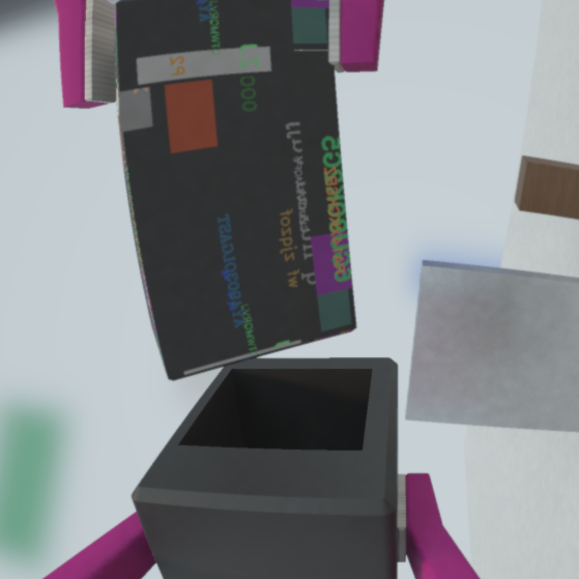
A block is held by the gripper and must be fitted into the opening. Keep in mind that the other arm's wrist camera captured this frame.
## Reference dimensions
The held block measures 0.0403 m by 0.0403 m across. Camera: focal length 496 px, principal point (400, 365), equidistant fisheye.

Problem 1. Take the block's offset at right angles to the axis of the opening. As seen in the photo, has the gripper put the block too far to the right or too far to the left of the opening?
It has put it too far to the left.
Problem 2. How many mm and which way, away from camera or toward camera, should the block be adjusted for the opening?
3.5 mm away from the camera.
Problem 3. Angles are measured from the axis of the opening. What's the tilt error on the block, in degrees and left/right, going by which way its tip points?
3° right
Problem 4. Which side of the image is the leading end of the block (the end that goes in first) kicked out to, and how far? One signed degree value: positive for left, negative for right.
-3°
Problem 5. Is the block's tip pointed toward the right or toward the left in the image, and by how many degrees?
Toward the right, 3°
